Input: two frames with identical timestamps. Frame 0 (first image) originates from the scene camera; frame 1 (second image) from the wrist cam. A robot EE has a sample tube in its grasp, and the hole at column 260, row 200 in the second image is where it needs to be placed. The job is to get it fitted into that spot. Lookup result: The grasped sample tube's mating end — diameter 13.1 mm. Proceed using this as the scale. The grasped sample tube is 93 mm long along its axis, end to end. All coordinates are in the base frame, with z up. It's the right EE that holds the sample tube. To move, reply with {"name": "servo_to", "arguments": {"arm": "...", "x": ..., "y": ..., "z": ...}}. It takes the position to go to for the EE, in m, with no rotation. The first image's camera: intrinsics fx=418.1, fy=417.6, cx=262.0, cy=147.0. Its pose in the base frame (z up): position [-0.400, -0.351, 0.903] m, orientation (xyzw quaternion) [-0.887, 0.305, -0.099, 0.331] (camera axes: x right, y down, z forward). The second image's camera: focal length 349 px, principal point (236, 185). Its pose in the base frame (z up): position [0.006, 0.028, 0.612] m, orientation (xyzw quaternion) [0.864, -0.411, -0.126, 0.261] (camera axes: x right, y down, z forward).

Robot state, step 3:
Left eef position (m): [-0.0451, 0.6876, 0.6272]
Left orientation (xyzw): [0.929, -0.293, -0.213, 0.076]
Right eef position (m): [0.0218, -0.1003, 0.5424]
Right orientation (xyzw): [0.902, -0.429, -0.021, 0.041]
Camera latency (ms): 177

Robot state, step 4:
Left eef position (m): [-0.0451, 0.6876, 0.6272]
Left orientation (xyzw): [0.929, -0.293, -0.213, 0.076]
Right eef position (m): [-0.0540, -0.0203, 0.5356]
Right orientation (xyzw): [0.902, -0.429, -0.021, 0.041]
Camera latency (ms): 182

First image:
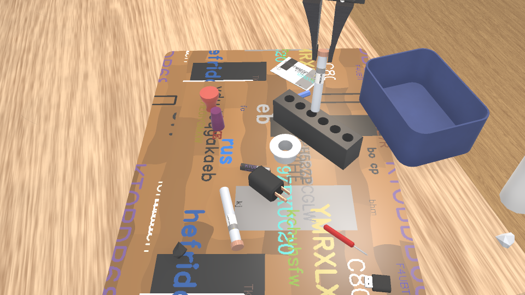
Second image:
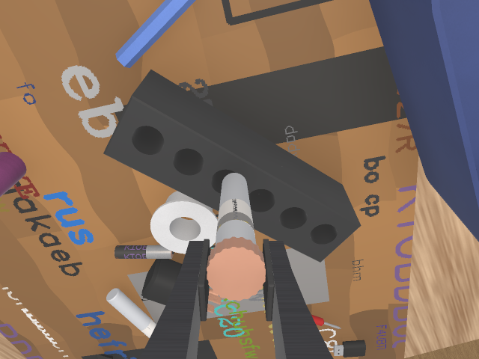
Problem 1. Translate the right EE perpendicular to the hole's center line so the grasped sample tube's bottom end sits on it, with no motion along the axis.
{"name": "servo_to", "arguments": {"arm": "right", "x": -0.0558, "y": -0.0408, "z": 0.5356}}

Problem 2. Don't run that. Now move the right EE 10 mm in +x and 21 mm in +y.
{"name": "servo_to", "arguments": {"arm": "right", "x": -0.0440, "y": 0.0007, "z": 0.5356}}

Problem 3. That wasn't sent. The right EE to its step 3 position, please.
{"name": "servo_to", "arguments": {"arm": "right", "x": 0.0218, "y": -0.1003, "z": 0.5424}}
